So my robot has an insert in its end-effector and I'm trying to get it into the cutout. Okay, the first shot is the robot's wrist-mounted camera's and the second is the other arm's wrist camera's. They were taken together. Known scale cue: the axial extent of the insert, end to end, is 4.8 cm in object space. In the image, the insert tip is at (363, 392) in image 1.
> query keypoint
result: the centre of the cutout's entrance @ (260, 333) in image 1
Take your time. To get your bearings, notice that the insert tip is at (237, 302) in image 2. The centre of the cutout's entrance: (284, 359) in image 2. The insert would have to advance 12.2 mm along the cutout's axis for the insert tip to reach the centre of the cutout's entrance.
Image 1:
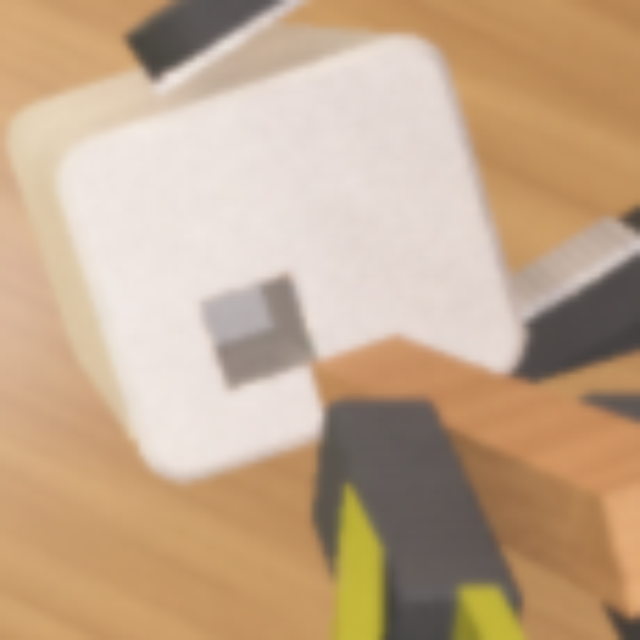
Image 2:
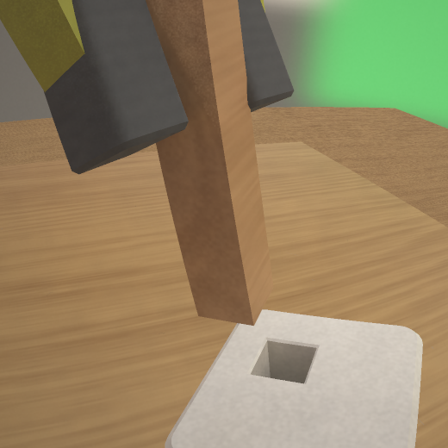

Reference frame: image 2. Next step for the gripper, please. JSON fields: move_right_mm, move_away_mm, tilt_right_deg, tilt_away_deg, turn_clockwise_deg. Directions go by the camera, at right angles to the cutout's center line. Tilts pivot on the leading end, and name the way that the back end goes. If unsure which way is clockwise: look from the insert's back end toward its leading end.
{"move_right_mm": 5.5, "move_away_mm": 2.5, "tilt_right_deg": 3, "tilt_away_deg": 6, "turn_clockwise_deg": -2}
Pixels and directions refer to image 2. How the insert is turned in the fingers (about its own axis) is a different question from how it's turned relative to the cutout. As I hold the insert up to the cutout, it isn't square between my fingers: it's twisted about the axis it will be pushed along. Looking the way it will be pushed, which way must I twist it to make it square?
Clockwise
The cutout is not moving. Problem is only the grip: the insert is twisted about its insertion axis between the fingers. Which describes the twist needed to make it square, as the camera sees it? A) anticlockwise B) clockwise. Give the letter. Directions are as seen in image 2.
B
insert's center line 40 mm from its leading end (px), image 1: (607, 504)
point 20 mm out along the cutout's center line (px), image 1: (314, 376)
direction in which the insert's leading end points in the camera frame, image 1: [-0.14, -0.12, 0.98]
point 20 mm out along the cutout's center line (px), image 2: (277, 233)
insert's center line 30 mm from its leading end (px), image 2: (192, 51)
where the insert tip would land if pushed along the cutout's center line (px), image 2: (246, 374)
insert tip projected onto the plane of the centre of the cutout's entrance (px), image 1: (326, 364)
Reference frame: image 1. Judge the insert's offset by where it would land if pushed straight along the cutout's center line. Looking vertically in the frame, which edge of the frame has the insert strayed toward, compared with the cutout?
The bottom edge
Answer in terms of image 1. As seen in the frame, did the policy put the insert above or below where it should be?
Below
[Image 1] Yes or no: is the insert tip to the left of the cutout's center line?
no
